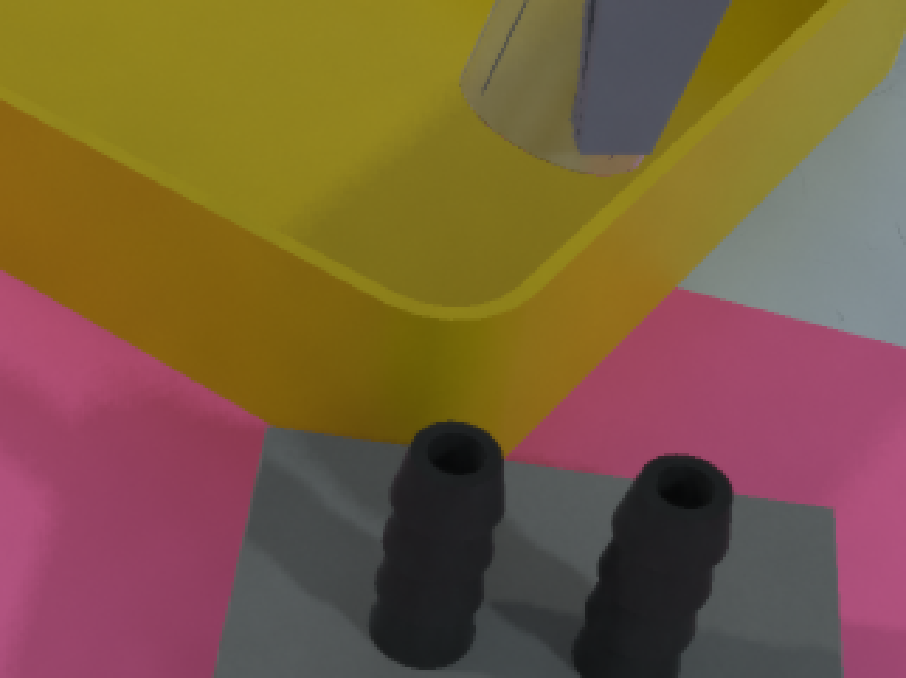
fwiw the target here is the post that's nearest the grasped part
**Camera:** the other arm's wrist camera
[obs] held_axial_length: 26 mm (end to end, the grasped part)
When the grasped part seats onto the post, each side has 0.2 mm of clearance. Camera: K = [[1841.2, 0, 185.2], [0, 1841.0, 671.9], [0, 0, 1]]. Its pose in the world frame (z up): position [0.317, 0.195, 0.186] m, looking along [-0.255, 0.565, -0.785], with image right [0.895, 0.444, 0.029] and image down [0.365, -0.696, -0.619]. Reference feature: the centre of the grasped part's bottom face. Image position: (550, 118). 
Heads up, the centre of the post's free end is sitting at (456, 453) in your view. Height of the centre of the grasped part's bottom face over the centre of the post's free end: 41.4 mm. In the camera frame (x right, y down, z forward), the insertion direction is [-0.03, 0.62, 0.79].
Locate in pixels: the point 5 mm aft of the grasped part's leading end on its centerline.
(576, 67)

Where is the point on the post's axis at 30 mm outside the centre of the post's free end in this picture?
(503, 221)

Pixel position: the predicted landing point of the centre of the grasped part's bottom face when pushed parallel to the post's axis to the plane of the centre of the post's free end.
(477, 456)

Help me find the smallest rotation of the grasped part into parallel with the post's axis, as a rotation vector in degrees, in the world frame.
[13, -12, 0]

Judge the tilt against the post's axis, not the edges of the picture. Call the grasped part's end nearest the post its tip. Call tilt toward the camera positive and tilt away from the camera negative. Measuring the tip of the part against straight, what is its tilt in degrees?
+9.9°

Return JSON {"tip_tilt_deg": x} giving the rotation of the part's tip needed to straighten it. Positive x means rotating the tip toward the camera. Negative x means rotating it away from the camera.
{"tip_tilt_deg": -9.9}

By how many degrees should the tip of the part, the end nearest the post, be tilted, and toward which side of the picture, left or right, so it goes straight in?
14.7° to the right

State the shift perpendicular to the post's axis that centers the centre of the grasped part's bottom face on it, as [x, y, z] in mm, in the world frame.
[-2.1, -0.7, 0.0]

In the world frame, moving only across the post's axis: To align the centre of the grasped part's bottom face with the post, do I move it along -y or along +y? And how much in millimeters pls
-y, 1 mm

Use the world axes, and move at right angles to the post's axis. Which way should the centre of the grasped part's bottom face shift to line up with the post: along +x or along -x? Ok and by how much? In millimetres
-x, 2 mm

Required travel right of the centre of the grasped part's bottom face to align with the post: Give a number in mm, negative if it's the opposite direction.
-2

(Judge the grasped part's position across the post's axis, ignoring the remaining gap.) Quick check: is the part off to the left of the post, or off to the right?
It's off to the right.
